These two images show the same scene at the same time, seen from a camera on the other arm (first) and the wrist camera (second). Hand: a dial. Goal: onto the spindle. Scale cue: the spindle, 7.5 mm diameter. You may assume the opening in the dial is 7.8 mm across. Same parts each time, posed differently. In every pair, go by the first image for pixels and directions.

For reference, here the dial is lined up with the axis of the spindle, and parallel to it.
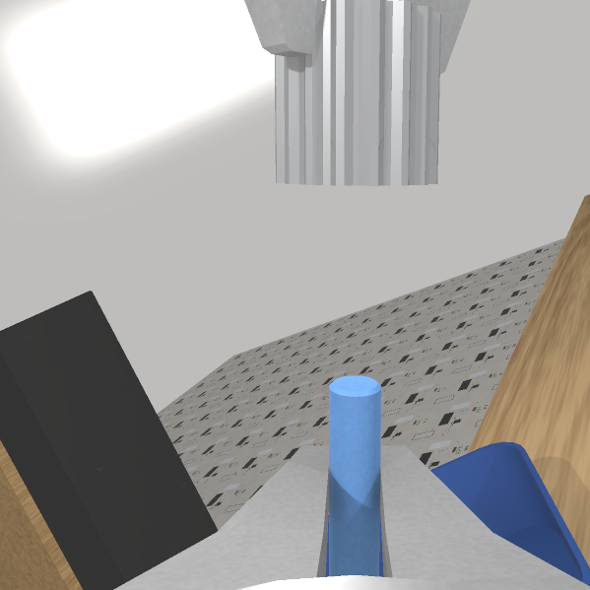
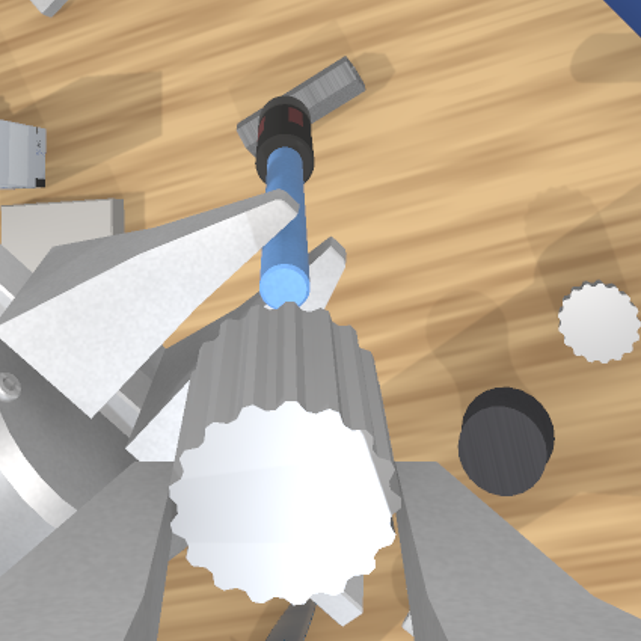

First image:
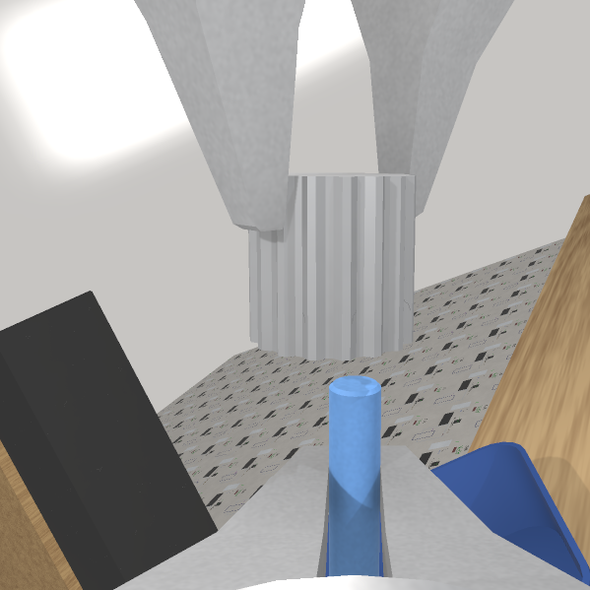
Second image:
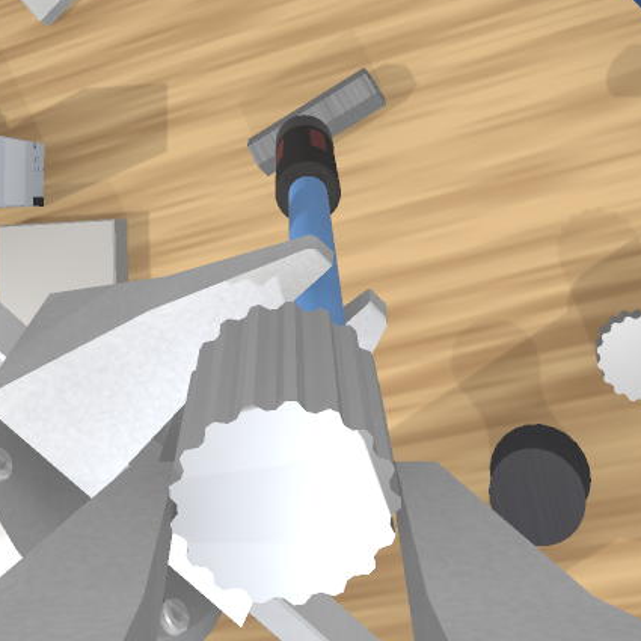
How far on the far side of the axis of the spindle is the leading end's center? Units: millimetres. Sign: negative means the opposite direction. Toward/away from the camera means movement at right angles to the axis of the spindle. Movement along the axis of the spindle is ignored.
-3.1
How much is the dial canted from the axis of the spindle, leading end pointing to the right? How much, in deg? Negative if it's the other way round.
0.0
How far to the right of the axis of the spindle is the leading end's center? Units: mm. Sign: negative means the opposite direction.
-3.3
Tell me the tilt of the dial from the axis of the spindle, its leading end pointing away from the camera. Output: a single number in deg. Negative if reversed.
0.0
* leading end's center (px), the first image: (332, 334)

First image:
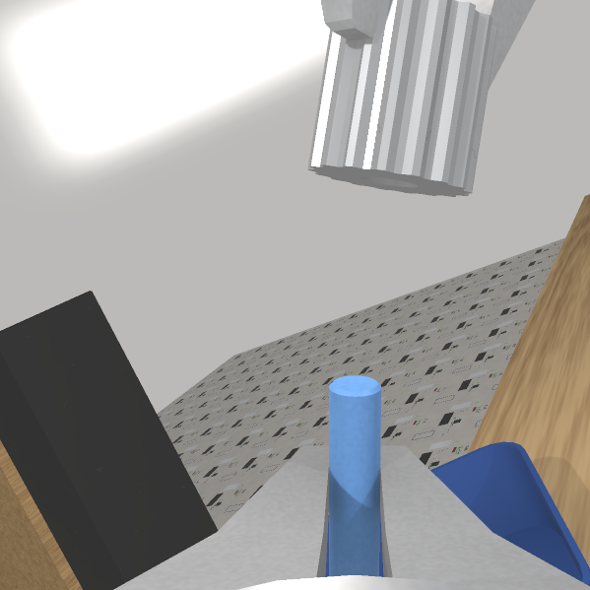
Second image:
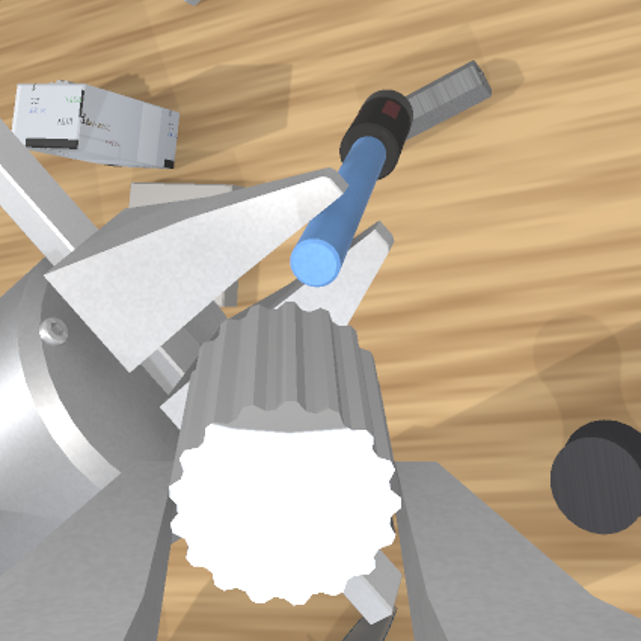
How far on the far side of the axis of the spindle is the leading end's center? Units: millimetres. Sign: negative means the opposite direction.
-1.7
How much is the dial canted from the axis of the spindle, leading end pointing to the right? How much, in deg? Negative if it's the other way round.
-8.5
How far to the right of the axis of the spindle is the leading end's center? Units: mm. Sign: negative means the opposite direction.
+4.4
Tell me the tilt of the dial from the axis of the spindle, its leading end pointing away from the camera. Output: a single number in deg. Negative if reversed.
-8.3
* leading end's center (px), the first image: (388, 182)

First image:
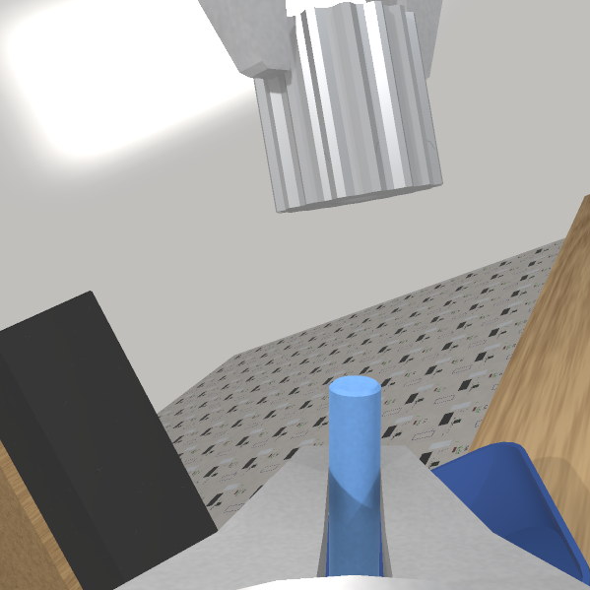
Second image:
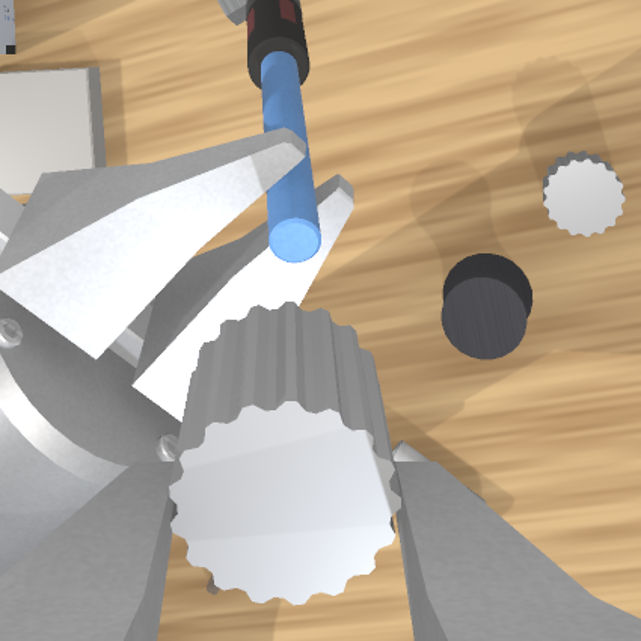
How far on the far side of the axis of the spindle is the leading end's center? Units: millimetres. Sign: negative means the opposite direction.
-4.0
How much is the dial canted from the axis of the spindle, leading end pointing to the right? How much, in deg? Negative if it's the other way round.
+10.0
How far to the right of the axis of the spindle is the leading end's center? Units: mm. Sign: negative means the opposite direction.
+0.4
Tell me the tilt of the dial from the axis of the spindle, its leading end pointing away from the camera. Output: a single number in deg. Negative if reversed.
-6.5
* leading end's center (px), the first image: (359, 199)

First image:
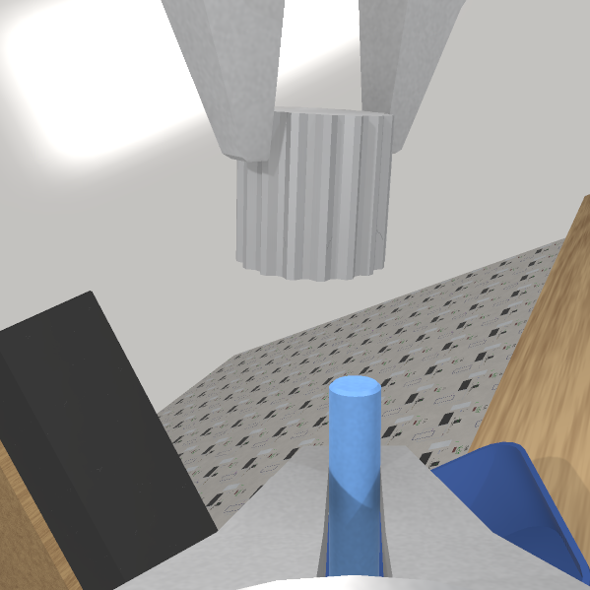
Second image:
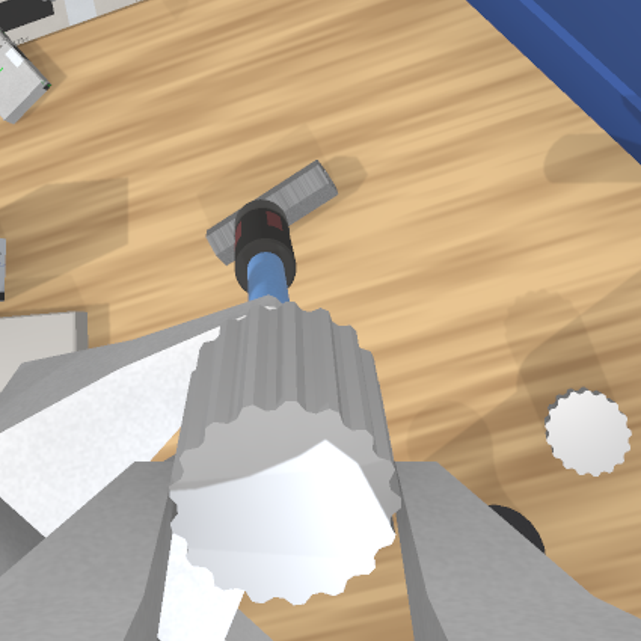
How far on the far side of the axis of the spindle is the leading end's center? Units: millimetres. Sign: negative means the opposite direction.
+6.7
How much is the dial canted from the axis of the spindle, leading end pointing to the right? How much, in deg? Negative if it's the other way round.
-2.5
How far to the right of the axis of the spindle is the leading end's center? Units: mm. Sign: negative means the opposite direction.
-6.5
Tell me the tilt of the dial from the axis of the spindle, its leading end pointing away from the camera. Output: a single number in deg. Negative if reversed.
+6.7
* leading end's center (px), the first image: (311, 258)
